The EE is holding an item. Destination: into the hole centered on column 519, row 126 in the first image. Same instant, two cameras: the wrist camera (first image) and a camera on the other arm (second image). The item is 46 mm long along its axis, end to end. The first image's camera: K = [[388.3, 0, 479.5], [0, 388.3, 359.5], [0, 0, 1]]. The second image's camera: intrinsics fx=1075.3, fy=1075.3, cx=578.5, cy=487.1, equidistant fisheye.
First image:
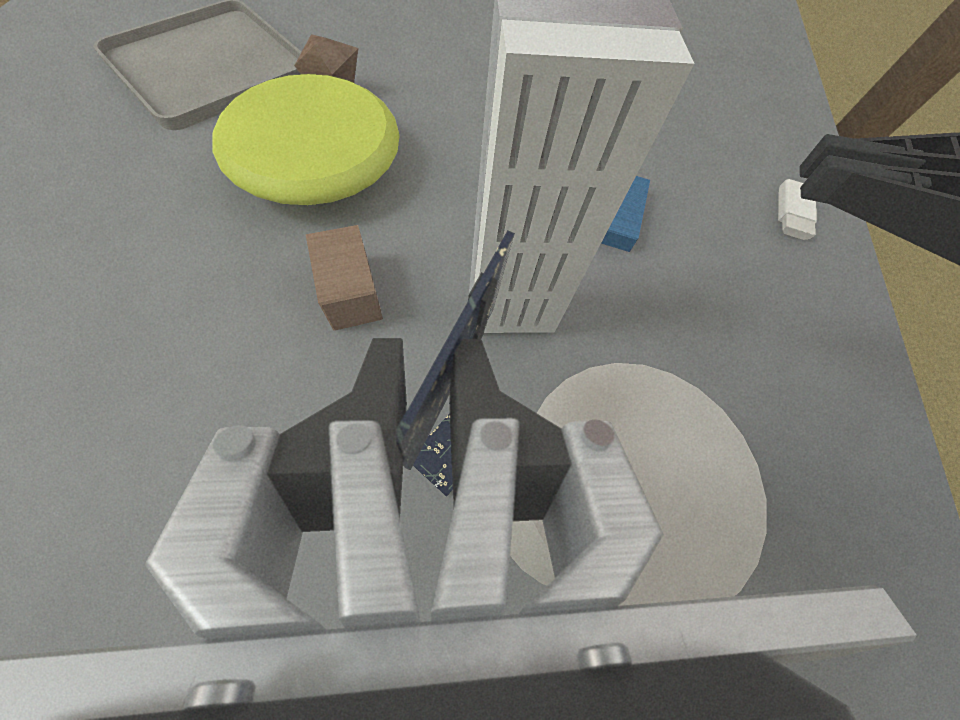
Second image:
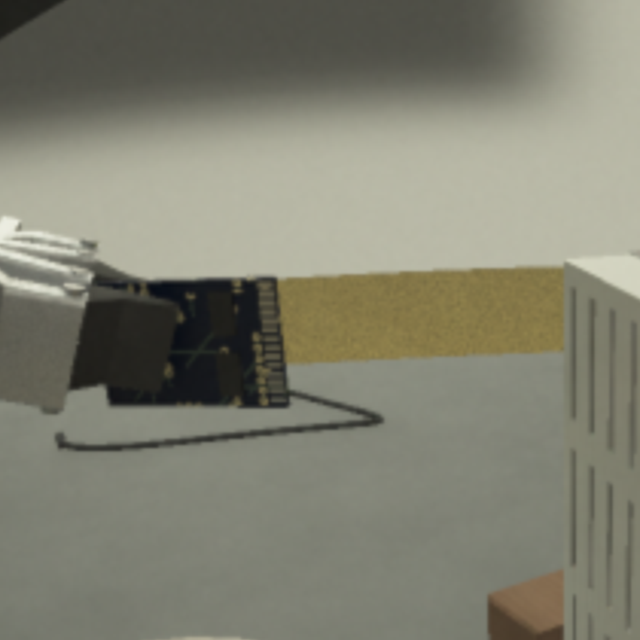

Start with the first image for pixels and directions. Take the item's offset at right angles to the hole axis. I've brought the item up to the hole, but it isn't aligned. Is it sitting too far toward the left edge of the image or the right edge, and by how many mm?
The left edge, 10 mm
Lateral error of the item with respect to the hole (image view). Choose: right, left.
Left
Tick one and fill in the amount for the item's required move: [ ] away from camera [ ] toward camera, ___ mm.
Away from camera, 9 mm
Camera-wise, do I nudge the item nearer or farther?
farther
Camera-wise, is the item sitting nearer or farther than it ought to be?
nearer
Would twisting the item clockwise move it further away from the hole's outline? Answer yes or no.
Yes
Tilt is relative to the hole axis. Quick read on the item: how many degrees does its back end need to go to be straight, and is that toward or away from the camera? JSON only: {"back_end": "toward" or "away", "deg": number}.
{"back_end": "away", "deg": 6}
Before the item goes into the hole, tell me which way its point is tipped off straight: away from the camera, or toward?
Away
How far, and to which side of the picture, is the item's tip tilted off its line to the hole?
26° to the right
